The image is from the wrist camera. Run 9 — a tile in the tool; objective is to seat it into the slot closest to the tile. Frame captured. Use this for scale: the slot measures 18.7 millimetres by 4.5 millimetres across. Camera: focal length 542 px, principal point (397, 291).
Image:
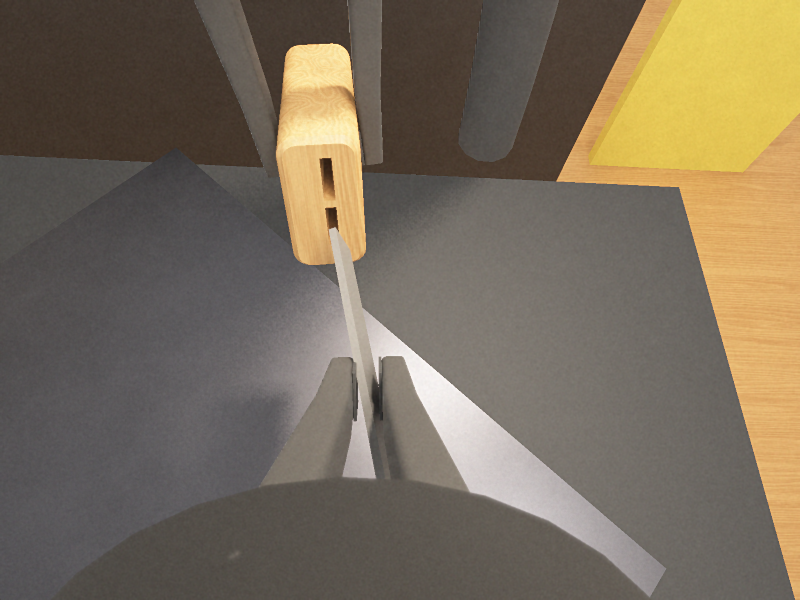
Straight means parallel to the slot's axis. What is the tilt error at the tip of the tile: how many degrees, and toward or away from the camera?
14° toward the camera
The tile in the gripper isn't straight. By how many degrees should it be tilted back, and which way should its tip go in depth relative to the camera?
14°, tip away from the camera
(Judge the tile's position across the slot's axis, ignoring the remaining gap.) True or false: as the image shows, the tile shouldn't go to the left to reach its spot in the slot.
False
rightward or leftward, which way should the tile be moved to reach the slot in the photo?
leftward
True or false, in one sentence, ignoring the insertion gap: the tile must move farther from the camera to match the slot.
False, it must not move farther from the camera.
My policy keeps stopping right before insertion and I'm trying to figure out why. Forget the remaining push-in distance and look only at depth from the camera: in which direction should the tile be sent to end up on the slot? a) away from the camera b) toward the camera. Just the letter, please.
b
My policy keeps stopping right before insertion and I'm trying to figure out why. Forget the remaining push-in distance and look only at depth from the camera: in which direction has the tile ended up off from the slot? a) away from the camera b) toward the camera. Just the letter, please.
a
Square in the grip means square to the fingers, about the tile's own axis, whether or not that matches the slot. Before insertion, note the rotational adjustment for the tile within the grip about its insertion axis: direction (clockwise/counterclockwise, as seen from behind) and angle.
Clockwise, 16°
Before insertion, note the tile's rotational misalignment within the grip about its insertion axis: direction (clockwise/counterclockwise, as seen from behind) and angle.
Counterclockwise, 16°
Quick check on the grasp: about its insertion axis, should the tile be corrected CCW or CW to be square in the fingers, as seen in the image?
CW
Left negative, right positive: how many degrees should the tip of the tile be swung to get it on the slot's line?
7°
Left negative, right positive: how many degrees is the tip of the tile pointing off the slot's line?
-7°
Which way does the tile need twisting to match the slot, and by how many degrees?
Clockwise, 17°
